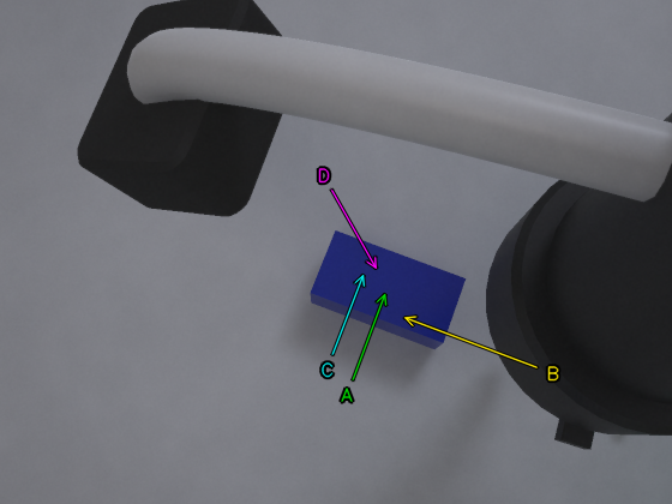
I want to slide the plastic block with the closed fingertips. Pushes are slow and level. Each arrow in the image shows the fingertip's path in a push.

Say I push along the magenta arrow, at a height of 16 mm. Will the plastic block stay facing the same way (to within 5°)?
No
